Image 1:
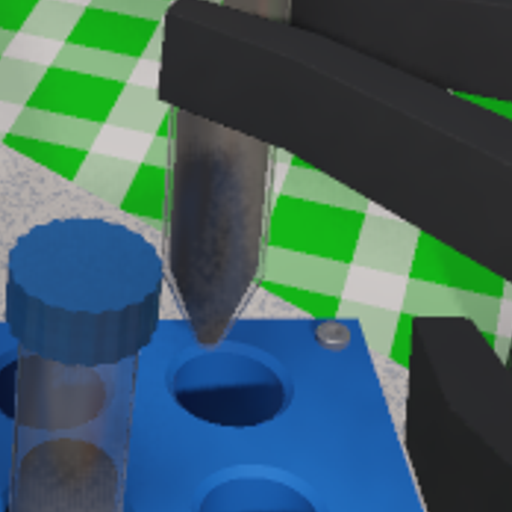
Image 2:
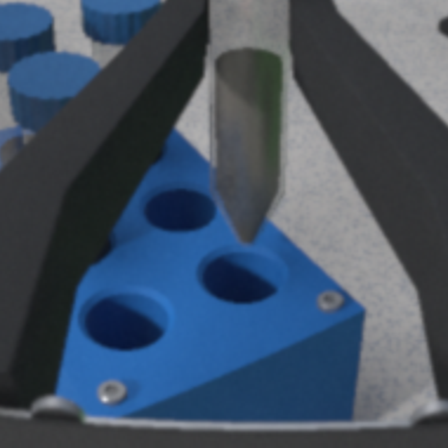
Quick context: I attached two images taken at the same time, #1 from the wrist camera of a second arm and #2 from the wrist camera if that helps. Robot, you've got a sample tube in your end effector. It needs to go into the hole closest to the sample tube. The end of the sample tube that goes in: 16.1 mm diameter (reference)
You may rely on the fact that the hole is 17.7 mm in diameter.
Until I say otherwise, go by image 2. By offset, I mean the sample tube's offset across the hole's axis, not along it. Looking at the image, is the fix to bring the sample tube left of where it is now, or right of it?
The fix is to bring it left.
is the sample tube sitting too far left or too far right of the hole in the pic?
too far right
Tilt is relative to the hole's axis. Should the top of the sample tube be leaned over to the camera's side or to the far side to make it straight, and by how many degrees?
To the camera's side, 3 degrees.
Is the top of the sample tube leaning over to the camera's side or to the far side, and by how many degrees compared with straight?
To the far side, 3 degrees.
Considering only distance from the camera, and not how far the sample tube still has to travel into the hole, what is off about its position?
It is too far from the camera
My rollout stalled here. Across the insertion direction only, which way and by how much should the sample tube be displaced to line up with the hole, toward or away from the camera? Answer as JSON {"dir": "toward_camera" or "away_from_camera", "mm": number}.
{"dir": "toward_camera", "mm": 4.9}
